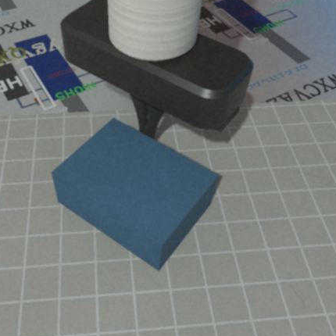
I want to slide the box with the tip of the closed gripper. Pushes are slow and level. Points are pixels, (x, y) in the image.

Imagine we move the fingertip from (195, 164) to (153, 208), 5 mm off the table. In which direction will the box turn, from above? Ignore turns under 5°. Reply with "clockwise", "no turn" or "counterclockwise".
clockwise
